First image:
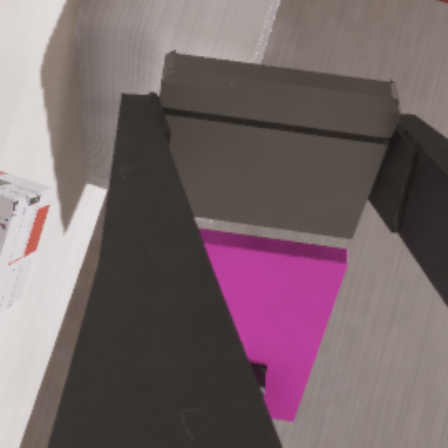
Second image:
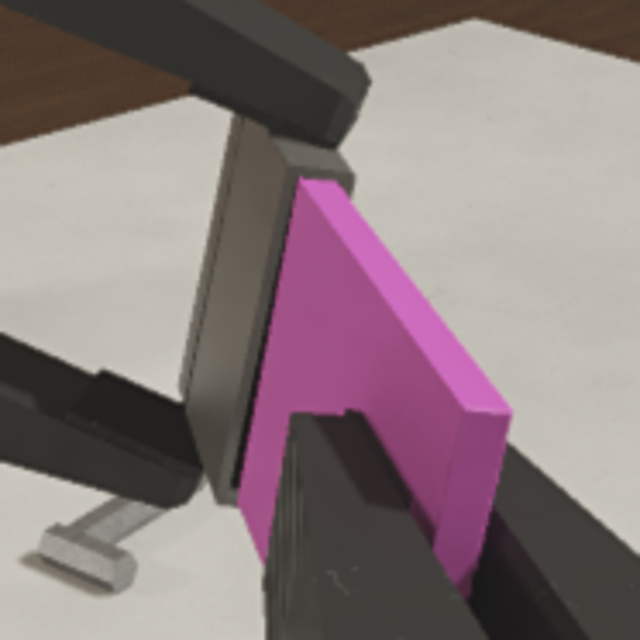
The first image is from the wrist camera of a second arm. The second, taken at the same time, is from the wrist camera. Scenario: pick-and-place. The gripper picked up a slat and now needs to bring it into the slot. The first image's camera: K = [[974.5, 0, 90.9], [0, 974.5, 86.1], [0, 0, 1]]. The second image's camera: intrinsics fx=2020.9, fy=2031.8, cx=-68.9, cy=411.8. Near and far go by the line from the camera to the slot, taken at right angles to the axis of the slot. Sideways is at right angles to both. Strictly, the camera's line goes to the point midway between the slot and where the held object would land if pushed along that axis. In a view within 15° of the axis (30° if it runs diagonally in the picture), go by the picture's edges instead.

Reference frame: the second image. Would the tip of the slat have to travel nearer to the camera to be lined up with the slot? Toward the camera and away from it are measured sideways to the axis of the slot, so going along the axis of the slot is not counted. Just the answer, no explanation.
no
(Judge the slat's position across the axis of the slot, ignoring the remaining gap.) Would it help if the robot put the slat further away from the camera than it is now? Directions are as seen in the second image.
Yes
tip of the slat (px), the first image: (253, 242)
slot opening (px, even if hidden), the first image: (247, 209)
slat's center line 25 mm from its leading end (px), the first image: (235, 321)
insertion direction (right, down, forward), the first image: [0.07, -0.74, -0.67]
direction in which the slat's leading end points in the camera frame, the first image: [0.04, -0.74, -0.67]
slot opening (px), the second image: (283, 345)
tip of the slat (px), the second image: (284, 347)
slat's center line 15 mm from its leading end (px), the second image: (316, 406)
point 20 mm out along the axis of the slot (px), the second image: (321, 427)
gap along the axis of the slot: 6.9 mm
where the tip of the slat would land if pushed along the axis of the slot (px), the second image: (272, 321)
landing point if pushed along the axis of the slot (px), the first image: (260, 218)
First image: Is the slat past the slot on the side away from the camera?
No
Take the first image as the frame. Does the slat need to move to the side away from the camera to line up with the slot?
Yes
